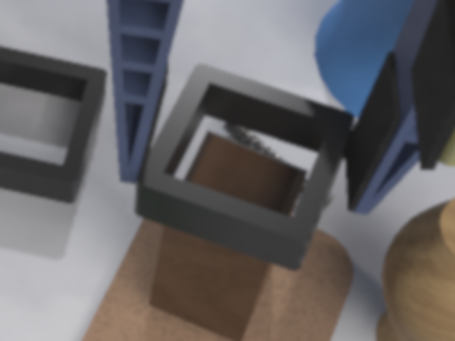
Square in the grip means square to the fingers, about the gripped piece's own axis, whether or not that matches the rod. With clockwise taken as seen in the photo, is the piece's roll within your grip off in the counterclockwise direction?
No
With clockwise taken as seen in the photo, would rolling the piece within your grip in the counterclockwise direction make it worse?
No
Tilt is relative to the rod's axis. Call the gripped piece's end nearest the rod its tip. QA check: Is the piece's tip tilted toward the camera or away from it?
The tip is tilted 6.4° toward the camera.
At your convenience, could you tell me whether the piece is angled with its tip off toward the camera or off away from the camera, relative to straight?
Toward
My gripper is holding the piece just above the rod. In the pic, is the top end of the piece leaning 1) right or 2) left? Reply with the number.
2
